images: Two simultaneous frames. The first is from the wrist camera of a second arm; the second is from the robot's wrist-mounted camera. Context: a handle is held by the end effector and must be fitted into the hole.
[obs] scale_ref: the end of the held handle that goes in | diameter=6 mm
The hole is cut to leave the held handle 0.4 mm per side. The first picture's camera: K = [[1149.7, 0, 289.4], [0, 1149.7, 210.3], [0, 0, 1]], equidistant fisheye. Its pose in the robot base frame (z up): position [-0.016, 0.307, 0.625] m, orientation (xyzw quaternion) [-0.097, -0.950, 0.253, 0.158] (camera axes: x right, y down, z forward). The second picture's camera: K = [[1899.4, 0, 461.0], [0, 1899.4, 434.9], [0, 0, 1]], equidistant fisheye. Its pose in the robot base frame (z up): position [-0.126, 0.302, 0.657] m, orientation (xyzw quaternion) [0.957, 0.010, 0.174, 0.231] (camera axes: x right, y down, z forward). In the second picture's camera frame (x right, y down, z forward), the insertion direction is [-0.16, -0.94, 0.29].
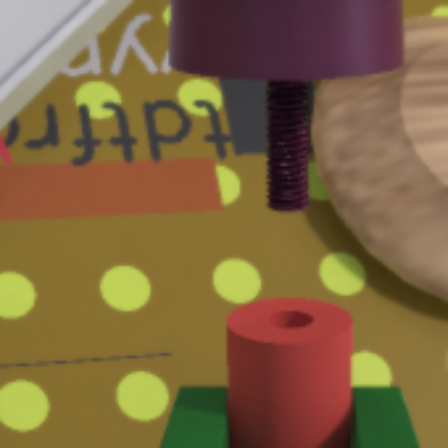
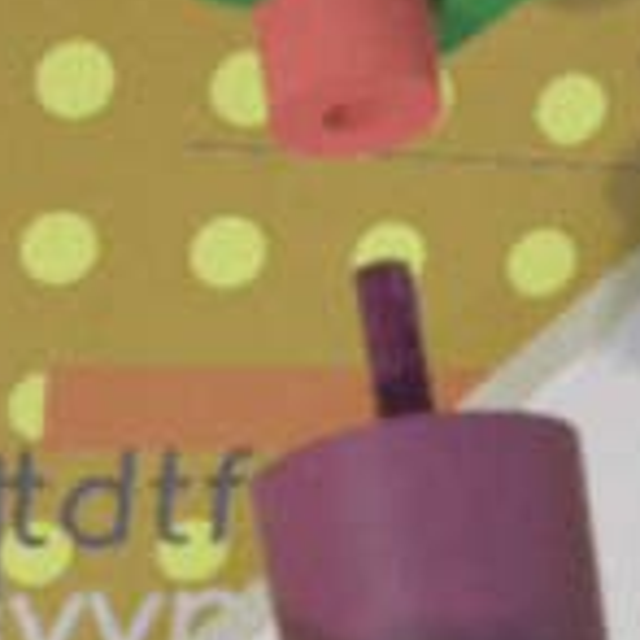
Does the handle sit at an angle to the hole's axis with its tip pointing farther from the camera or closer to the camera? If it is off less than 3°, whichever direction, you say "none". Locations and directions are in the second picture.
none
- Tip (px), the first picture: [287, 206]
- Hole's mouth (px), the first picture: [289, 319]
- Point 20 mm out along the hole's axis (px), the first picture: [288, 182]
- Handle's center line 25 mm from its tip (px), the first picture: [286, 25]
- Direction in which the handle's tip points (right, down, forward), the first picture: [0.01, 0.96, 0.27]
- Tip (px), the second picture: [381, 268]
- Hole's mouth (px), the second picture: [356, 116]
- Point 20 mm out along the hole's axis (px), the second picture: [387, 300]
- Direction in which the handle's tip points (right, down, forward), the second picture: [-0.17, -0.94, 0.29]
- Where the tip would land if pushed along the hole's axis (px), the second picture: [357, 117]
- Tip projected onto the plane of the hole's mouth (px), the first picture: [288, 319]
